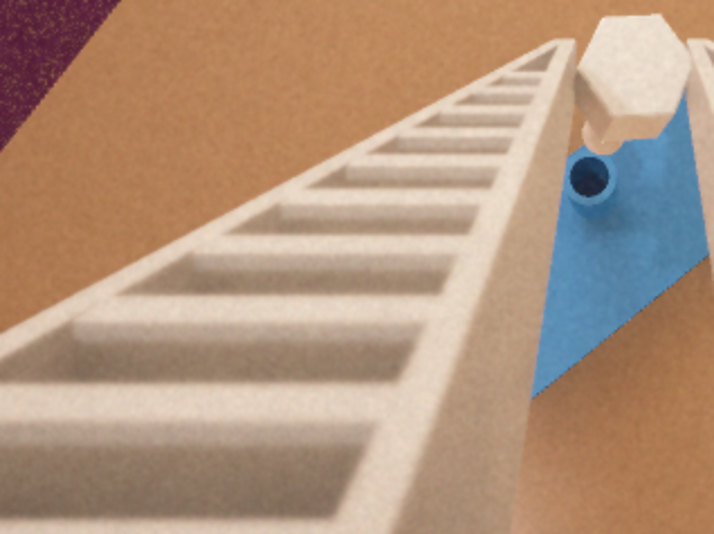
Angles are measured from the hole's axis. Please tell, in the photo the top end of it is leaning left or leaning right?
right
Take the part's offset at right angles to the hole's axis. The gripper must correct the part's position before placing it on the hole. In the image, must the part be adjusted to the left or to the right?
To the left
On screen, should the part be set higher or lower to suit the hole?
lower
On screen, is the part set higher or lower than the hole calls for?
higher
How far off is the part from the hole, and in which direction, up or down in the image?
2.4 mm up
